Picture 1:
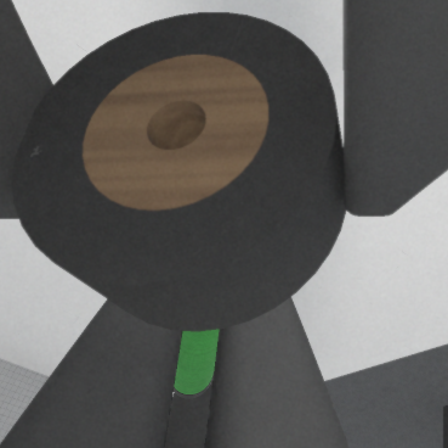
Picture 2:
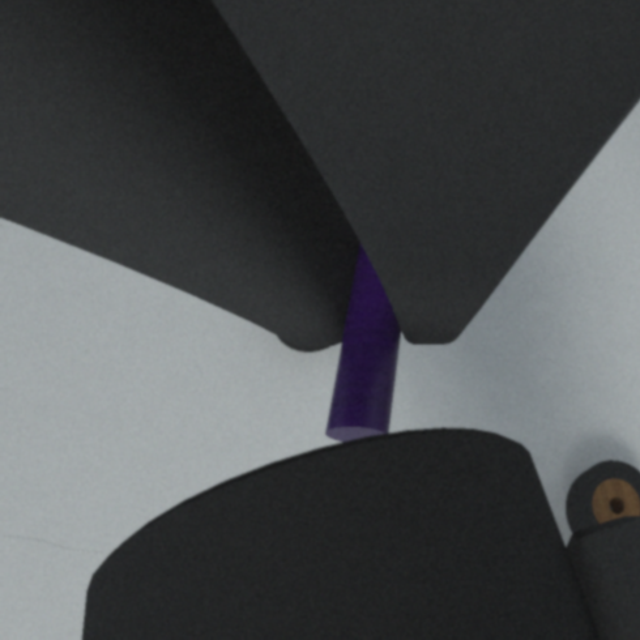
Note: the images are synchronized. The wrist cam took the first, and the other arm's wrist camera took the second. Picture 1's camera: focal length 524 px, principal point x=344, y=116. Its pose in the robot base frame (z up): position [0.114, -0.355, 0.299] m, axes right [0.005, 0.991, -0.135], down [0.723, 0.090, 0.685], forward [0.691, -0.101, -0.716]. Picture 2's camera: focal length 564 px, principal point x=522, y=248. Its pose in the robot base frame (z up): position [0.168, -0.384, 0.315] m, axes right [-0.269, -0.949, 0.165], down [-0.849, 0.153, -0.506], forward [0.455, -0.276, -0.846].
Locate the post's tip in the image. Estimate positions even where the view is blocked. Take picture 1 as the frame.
x=219, y=215
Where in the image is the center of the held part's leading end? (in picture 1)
x=219, y=196
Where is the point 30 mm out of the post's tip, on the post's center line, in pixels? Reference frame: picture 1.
x=242, y=85
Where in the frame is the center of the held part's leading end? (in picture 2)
x=341, y=526
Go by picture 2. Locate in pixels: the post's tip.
x=357, y=435
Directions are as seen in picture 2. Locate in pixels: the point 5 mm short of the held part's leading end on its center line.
x=350, y=585
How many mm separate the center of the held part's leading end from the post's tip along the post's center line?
9 mm
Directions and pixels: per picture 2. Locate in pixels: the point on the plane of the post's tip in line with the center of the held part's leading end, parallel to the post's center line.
x=356, y=430
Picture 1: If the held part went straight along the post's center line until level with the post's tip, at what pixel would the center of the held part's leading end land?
x=214, y=226
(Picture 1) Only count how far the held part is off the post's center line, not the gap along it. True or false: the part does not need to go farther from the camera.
False
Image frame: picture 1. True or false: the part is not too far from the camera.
True
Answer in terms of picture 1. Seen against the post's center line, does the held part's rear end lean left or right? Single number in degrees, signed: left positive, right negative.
20
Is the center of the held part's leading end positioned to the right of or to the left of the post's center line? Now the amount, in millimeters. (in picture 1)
0 mm
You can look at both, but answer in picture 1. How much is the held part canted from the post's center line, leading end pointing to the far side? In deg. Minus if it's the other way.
6
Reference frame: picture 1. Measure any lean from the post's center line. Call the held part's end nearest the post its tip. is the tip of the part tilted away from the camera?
yes
